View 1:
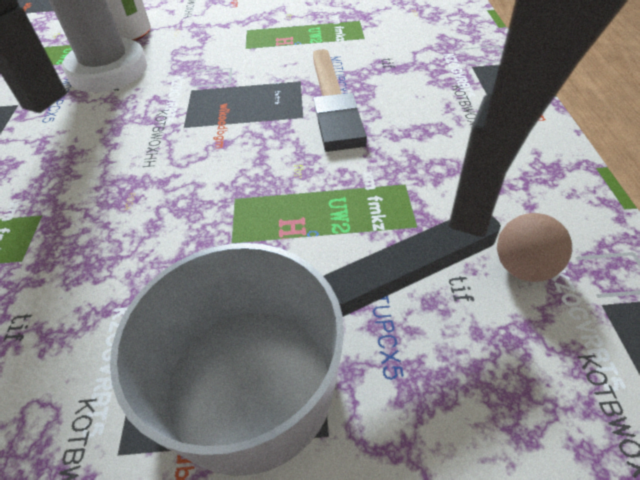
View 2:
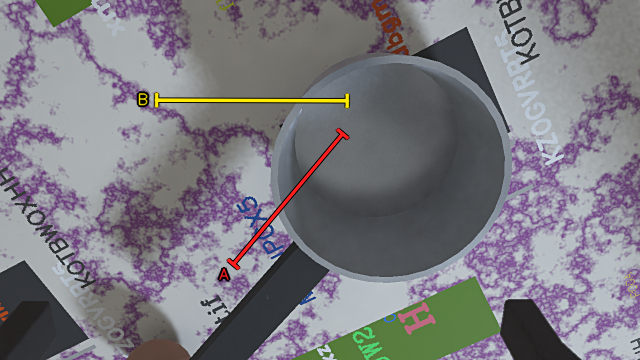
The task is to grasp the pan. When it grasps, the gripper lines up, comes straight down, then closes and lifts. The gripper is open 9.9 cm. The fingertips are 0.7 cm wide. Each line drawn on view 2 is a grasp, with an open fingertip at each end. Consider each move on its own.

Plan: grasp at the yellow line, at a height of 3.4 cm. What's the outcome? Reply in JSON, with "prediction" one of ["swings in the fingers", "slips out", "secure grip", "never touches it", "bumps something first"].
{"prediction": "swings in the fingers"}

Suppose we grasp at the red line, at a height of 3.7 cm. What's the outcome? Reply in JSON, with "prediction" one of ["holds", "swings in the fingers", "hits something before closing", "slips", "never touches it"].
{"prediction": "swings in the fingers"}

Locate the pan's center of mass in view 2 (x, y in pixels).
(372, 164)
